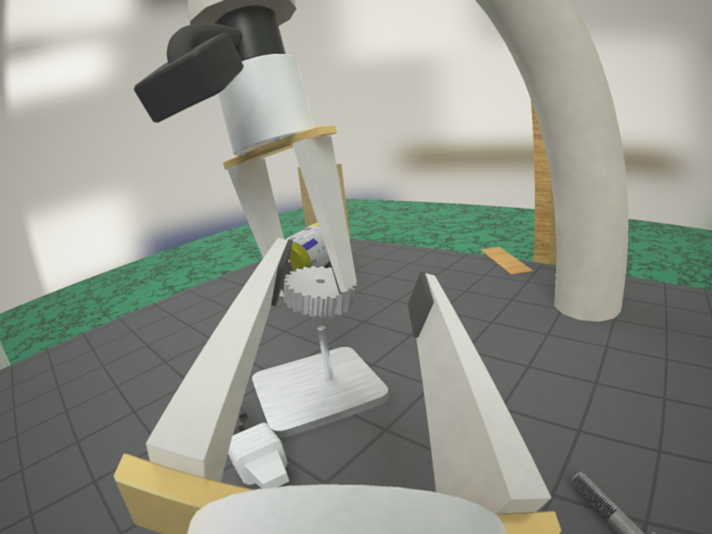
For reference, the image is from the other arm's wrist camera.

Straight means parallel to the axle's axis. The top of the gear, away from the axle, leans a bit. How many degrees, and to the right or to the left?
11° to the right

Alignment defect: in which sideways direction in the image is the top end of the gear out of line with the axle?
Right

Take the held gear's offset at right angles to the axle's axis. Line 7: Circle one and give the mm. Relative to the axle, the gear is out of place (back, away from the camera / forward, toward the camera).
Back, away from the camera, 4.8 mm

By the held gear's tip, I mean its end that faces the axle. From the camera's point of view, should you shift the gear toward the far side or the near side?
The near side

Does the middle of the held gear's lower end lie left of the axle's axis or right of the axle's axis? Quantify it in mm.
1.9 mm right

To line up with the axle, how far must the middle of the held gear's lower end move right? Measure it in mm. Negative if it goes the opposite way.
-1.9

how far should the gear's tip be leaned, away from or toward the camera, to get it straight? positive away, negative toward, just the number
-7°

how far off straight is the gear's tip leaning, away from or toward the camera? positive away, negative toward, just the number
+7°
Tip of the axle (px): (321, 327)
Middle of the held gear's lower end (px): (319, 299)
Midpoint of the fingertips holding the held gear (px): (317, 291)
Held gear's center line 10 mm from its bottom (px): (320, 287)
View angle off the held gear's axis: 61°
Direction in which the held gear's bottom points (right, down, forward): [-0.10, 0.90, 0.42]
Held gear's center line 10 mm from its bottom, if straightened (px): (317, 286)
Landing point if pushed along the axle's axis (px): (323, 324)
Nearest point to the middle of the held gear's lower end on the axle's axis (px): (317, 302)
